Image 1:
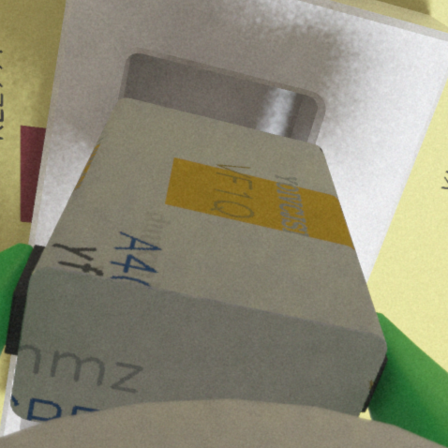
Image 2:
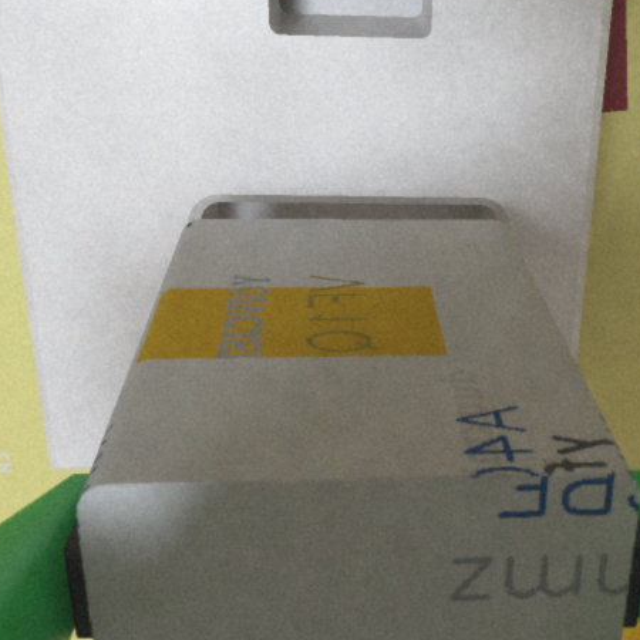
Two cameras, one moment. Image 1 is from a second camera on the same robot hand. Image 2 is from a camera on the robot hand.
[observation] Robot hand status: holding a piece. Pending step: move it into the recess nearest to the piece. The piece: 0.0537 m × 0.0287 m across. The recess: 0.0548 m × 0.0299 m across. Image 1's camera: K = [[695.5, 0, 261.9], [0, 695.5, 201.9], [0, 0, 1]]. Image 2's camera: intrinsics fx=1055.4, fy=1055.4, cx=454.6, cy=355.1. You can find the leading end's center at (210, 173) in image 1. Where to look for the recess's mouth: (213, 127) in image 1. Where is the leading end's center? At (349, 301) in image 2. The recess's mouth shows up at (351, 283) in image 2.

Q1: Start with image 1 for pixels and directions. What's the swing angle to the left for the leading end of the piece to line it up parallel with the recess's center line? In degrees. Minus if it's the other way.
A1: +1
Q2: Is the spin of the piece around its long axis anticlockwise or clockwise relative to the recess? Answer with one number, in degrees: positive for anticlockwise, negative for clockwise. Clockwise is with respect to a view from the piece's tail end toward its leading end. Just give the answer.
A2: 0
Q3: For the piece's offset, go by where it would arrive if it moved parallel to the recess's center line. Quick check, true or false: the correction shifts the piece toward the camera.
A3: True
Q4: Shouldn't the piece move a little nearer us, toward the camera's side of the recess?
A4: Yes
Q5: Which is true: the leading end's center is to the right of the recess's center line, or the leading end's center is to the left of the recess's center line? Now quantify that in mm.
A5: Left, 0.9 mm
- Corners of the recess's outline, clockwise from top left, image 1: (126, 51), (322, 101), (291, 195), (106, 153)
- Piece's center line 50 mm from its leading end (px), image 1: (204, 275)
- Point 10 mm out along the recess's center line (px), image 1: (213, 139)
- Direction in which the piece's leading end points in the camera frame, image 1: [-0.04, -0.43, 0.90]
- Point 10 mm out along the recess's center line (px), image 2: (351, 303)
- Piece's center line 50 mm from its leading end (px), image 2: (358, 451)
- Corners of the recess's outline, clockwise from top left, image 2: (198, 204), (500, 208), (491, 354), (208, 355)
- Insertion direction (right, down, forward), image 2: [-0.09, -0.43, 0.90]
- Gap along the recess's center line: 21.0 mm
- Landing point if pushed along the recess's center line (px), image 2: (349, 258)
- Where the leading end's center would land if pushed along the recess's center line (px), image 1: (210, 143)
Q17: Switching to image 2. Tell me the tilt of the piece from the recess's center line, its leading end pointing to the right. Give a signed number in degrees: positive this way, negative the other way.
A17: -1
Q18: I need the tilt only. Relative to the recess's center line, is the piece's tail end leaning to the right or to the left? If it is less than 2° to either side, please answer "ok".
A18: ok
